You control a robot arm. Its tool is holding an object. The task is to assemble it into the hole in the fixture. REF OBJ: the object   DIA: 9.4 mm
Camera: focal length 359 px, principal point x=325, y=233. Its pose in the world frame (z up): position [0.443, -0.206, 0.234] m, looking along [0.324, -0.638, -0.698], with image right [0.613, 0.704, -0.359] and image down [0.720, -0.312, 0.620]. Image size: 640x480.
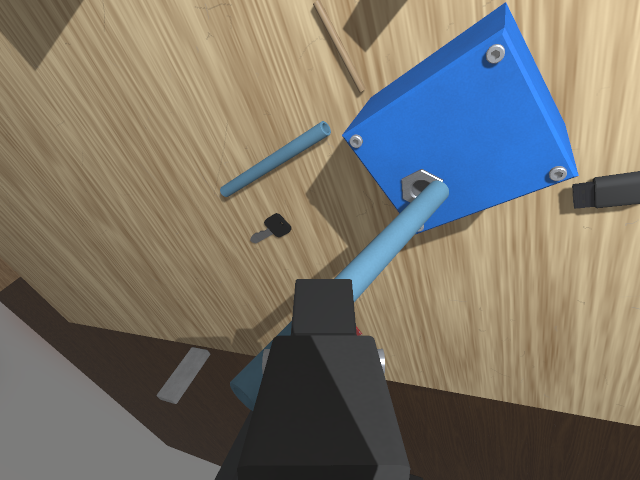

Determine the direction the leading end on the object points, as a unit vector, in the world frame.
[0.20, 0.20, -0.96]
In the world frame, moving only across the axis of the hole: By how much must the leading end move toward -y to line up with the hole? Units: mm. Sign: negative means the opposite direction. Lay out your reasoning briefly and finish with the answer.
Move to the right ≈ -6.8 mm, along [0.69, 0.72, 0.00]
Move further from the camera ≈ 9.3 mm, along [0.72, -0.69, 0.00]
y: -6.8 × 0.72 + 9.3 × -0.69 = -11.3 mm
Final answer: 11.3
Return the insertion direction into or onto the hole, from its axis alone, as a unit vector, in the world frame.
[0.00, 0.00, -1.00]
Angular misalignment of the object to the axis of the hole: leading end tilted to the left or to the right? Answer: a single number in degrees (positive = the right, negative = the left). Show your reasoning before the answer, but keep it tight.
Leading end at x=438, y=190
50 mm back along its center line: x=376, y=256
If it were straight, that would be at x=416, y=273
The difference has a component of 43.8 px to the left
At about 3.1 px/mm, that's 43.8 / 3.1 = 14.1 mm
Its tail end leans asin(14.1 / 50) = 16° that way, so its leading end points to the right
Final answer: 16
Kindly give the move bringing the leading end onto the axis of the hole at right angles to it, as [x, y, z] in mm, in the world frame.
[2.0, -11.3, 0.0]
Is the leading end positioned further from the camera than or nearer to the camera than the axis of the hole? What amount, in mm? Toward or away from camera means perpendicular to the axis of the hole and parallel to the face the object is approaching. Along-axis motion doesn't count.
9.3 mm nearer
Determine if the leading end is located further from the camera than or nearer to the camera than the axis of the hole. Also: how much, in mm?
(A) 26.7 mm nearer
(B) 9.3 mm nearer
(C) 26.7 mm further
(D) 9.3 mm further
B
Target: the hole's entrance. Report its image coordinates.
x=421, y=190
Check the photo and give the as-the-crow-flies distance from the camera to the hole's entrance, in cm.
17.4 cm
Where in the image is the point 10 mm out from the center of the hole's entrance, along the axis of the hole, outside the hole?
x=417, y=202
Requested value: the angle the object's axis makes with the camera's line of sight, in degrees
36
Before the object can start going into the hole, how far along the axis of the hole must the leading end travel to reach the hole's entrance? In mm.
11.2 mm
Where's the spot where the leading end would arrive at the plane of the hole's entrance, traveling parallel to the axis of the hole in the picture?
x=441, y=177
